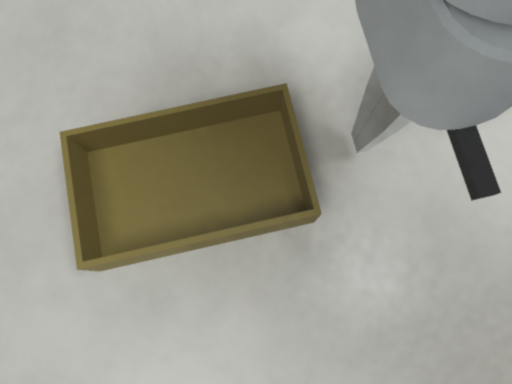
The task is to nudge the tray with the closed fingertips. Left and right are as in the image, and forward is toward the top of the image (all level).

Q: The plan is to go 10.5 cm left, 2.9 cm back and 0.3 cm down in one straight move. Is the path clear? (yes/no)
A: no
